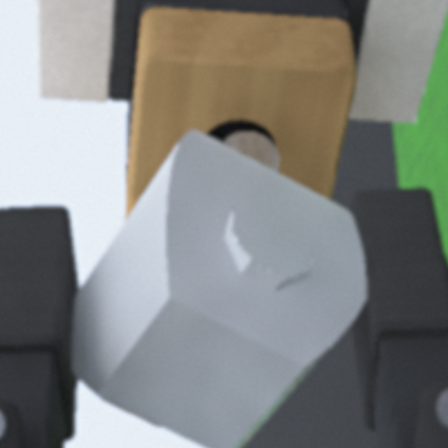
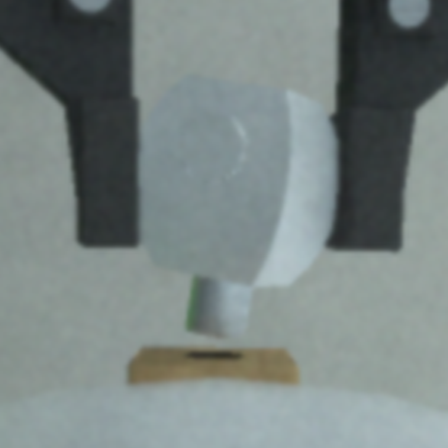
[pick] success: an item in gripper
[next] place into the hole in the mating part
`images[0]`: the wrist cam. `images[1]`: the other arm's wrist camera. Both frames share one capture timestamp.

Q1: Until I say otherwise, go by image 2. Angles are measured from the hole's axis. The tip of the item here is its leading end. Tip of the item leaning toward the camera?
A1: No

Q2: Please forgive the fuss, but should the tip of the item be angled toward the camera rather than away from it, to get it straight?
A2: Yes

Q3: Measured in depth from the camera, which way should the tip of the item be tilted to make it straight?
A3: Toward the camera

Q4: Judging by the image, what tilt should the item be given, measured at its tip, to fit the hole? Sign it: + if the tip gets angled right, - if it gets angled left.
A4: 9°

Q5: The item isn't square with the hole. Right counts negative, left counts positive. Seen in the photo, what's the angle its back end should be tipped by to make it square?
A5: 9°

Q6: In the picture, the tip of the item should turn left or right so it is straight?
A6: right

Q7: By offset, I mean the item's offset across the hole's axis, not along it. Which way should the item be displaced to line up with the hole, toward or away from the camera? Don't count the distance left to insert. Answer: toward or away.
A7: away

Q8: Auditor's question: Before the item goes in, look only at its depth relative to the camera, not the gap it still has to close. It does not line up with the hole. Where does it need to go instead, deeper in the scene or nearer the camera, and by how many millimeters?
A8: Deeper in the scene, 2 mm

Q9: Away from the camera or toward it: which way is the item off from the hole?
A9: toward
